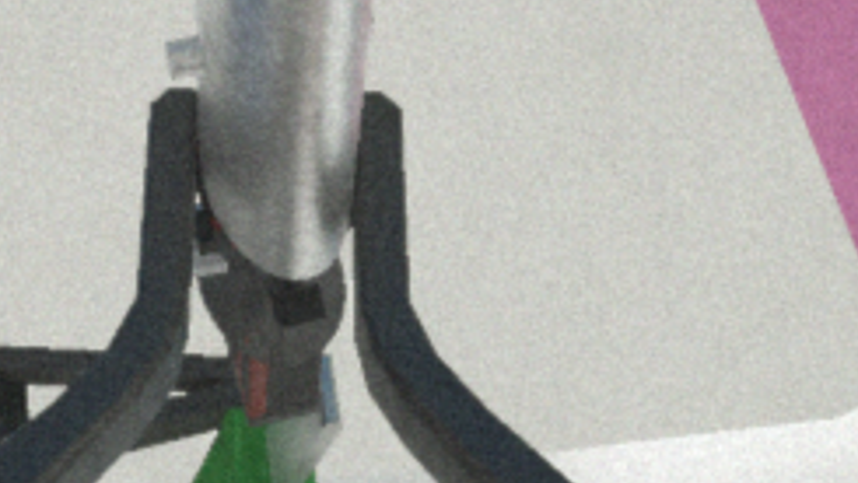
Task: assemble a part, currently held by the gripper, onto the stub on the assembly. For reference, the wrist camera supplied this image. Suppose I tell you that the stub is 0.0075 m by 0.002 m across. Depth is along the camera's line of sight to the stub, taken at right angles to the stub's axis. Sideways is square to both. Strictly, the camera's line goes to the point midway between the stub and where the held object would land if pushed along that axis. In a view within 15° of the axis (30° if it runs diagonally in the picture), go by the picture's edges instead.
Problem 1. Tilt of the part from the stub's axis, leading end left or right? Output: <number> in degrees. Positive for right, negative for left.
11

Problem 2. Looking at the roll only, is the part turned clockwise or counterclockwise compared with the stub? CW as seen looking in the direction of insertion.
counterclockwise

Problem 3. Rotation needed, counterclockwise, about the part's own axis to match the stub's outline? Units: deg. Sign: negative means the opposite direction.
-7

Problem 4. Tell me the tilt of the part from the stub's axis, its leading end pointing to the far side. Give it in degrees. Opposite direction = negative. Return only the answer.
0

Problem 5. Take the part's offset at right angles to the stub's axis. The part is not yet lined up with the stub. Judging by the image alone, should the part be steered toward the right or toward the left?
Toward the right

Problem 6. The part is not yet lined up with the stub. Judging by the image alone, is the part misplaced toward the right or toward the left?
Toward the left

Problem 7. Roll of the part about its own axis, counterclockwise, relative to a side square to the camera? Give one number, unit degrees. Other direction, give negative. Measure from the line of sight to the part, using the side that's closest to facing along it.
17

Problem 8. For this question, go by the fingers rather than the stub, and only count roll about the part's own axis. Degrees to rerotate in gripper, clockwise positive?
+16°

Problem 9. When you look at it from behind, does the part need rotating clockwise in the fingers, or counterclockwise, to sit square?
clockwise

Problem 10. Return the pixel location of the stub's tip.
(327, 389)

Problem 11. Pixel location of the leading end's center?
(267, 362)

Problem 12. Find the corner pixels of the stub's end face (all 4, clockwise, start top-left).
(317, 356), (328, 356), (338, 422), (327, 423)

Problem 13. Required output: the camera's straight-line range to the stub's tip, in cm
15.9 cm

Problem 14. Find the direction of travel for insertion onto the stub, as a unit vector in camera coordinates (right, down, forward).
[-0.19, 0.51, 0.84]

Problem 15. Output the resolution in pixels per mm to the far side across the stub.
9.9

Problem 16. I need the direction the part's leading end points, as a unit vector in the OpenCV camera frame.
[-0.02, 0.60, 0.80]

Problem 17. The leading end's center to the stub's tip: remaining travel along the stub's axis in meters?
0.001 m

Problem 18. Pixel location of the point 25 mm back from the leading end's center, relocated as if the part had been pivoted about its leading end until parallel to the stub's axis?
(325, 253)

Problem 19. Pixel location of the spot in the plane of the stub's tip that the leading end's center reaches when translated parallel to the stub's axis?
(264, 368)
